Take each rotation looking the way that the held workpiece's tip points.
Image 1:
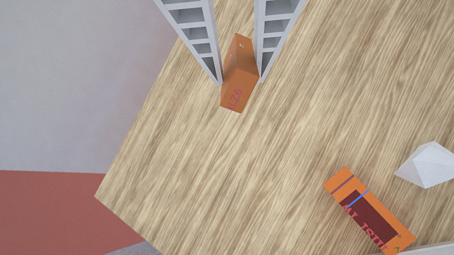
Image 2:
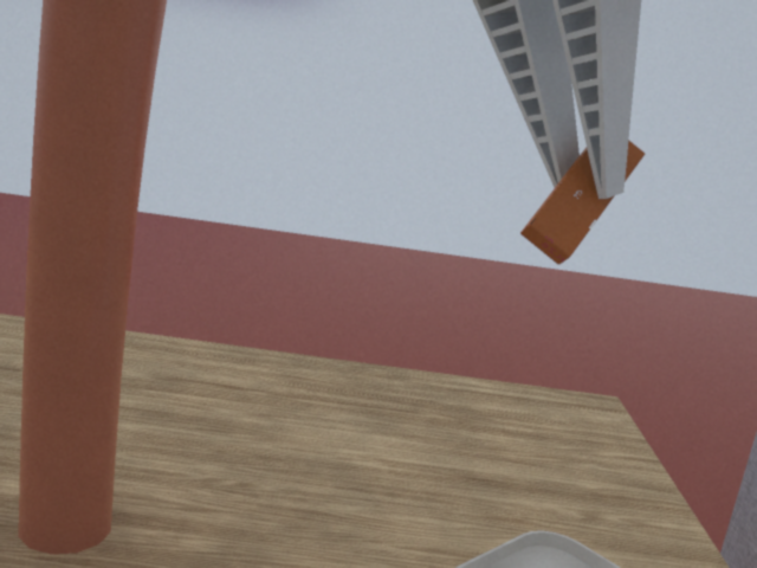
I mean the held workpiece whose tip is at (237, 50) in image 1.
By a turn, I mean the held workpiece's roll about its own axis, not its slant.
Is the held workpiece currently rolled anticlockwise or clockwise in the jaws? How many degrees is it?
clockwise, 27 deg
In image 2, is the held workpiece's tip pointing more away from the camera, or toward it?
toward
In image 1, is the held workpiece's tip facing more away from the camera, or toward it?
away
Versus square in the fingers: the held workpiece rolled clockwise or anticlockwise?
clockwise
